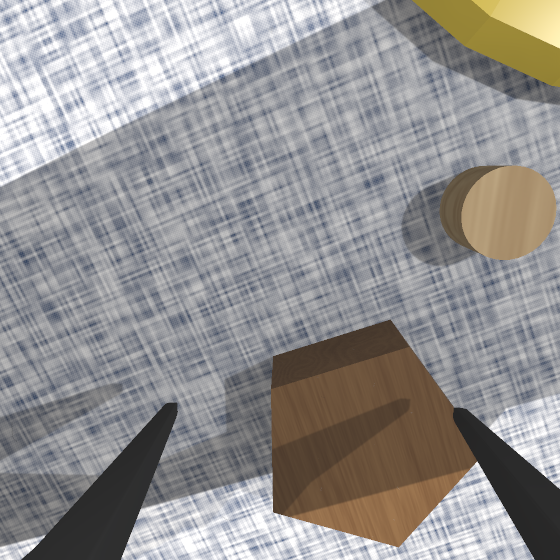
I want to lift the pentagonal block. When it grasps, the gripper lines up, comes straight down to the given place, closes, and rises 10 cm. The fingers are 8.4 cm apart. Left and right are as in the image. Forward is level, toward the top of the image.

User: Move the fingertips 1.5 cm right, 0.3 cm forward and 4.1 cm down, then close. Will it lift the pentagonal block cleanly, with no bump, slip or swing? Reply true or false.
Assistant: false

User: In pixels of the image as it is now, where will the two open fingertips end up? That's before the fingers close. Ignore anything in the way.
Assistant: [238, 347] and [456, 351]

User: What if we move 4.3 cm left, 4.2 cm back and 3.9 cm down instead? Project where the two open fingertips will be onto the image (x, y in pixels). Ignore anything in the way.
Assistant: [96, 456] and [304, 460]

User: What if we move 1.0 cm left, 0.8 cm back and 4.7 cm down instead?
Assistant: [180, 368] and [388, 372]
